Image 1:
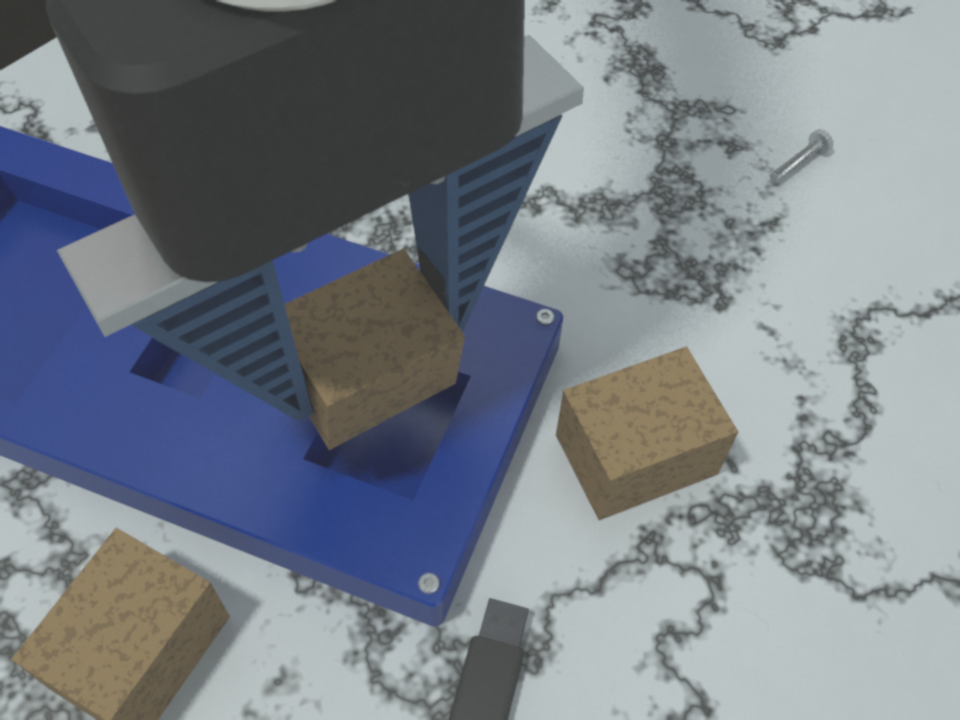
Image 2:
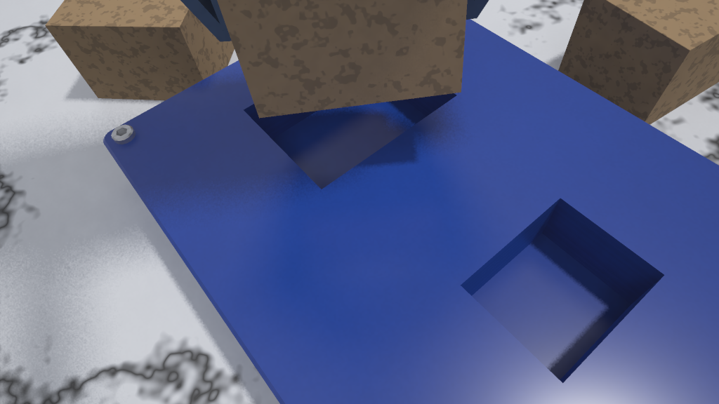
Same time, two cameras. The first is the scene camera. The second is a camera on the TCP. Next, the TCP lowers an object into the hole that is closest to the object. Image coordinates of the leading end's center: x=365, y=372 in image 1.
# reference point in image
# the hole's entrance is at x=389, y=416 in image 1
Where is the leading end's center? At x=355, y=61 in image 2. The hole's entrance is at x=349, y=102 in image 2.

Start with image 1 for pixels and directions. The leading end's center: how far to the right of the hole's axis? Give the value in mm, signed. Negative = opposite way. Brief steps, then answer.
Leading end at x=365, y=372, hole at x=389, y=416
Gap along the axis ≈ 19.1 mm
Pushed straight in, it lands at x=370, y=404
Its miss has a component of 17.0 px left
Scale that way ≈ 3.29 px/mm
Offset = 17.0 / 3.29 = 5.2 mm
=> -5.2
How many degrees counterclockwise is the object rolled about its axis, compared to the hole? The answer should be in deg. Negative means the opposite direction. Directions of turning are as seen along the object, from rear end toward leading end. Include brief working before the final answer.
Across its leading end, its midline runs from x=301, y=405 to x=427, y=341
Matched to the hole, that would run from x=334, y=432 to x=394, y=315
So it's rolled about 36° clockwise
=> -36
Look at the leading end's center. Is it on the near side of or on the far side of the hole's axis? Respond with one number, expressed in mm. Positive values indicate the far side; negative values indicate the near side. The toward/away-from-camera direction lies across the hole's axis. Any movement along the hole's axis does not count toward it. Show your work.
Image 1: leading end at x=365, y=372, hole at x=389, y=416
Image 2: leading end at x=355, y=61, hole at x=349, y=102
Let g be the gap along the axis, d the offset away from image 1's camera, and s the offset to the right in image 1
s ≈ -5.2 mm
In image 1 it looks 13.5 mm out along the axis: 0.48 g + 0.88 d + 0.01 s = 13.5
In image 2 it looks 9.0 mm out along the axis: 0.72 g - 0.63 d + 0.3 s = 9.0
Solving: g = 19.0 mm, d = 5.0 mm
=> 5.0
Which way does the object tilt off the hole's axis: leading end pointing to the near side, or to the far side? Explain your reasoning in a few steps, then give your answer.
If it were straight, the object would be seen about 31° from end-on
It's seen about 26° from end-on
Its rear end leans 31 - 26 = 5° to the near side, so its leading end points to the far side
=> Far side
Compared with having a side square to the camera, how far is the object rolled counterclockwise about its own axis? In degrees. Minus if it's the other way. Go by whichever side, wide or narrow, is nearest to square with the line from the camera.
31
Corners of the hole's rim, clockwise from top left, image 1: x=366, y=339, x=471, y=375, x=413, y=500, x=302, y=459
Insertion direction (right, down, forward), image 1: [-0.02, 0.52, 0.85]
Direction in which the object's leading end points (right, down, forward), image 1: [-0.11, 0.45, 0.89]
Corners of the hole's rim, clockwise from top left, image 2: x=243, y=109, x=370, y=34, x=457, y=95, x=321, y=189
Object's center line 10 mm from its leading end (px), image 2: x=349, y=20
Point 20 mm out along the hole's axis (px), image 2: x=341, y=40
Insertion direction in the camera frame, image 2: [0.07, 0.55, 0.83]
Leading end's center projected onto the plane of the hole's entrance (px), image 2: x=360, y=119
